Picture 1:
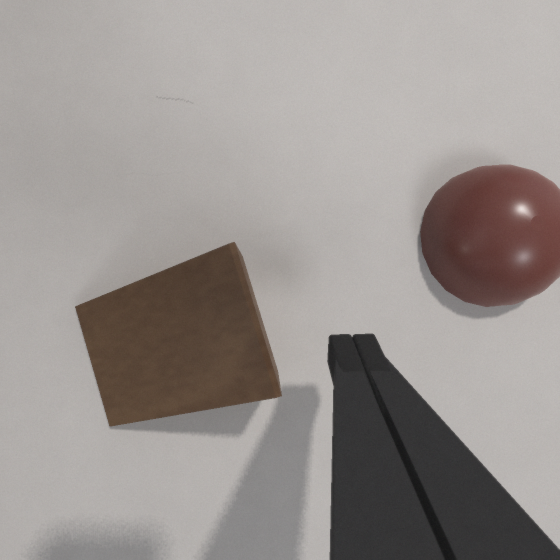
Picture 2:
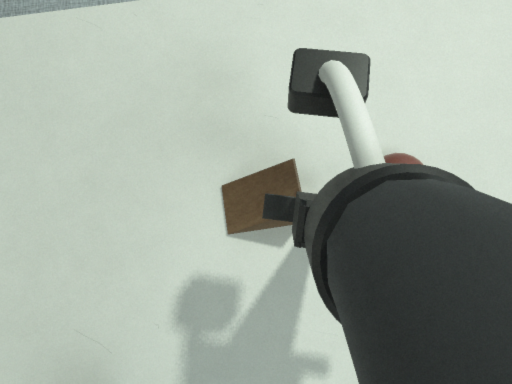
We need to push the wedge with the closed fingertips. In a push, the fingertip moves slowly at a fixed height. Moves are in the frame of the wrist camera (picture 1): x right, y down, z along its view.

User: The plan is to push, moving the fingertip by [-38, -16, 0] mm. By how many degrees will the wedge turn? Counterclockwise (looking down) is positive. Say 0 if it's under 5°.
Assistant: 10

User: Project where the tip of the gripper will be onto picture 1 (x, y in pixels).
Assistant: [238, 300]

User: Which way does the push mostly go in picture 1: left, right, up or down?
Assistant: left

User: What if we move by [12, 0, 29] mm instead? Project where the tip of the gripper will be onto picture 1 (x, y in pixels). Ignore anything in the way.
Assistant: [365, 335]
